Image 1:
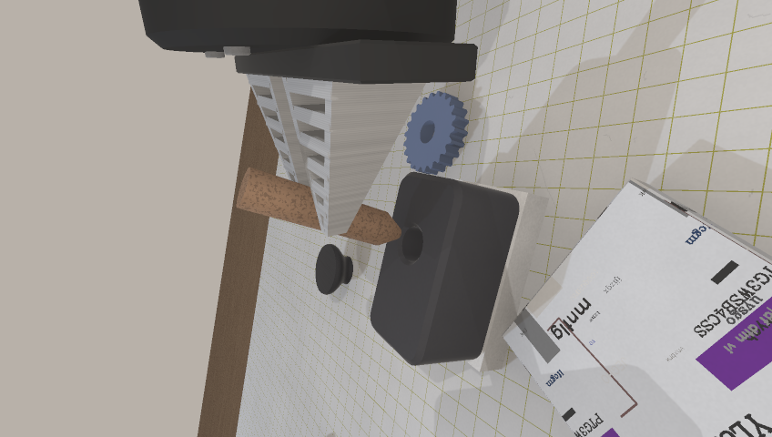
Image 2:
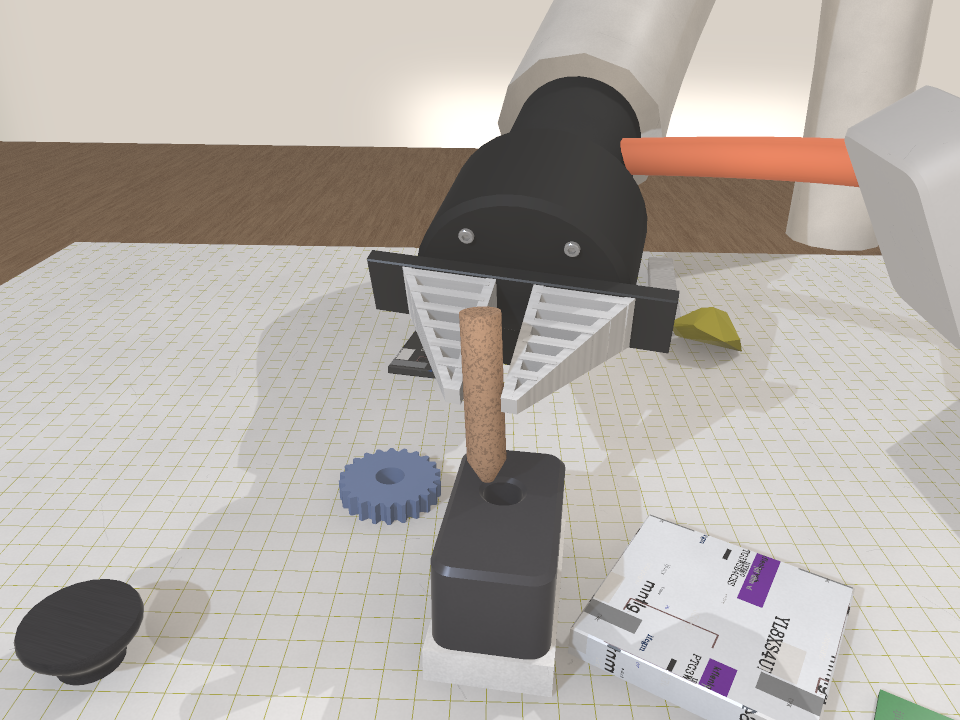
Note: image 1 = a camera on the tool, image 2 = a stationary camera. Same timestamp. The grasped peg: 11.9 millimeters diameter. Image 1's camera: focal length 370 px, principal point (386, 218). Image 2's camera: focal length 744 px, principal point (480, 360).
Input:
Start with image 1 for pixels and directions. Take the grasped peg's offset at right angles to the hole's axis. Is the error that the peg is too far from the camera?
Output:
Yes
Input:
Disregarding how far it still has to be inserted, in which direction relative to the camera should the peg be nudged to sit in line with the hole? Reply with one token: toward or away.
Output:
toward
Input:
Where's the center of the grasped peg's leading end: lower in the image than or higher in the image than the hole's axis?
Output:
higher
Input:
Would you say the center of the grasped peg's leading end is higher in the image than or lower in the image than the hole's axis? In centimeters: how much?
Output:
0.30 cm higher
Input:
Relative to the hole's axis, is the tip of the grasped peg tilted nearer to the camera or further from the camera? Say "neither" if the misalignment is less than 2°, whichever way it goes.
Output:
nearer
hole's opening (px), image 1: (409, 243)
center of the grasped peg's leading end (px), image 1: (398, 233)
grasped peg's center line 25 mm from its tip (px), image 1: (333, 214)
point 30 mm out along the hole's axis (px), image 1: (328, 234)
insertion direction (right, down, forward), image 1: [0.84, 0.13, 0.53]
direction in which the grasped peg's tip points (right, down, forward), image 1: [0.84, 0.26, 0.48]
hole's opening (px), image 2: (503, 490)
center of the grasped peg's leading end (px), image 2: (487, 479)
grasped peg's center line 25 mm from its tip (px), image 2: (484, 403)
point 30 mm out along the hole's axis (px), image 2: (505, 404)
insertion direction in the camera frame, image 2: [-0.01, 0.90, 0.44]
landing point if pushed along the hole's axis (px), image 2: (487, 485)
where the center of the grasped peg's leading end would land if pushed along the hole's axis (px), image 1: (402, 234)
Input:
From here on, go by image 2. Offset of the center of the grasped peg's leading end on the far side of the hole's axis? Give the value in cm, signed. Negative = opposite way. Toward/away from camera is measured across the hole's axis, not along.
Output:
0.26
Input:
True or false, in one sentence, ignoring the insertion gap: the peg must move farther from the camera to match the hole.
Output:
False, it must not move farther from the camera.
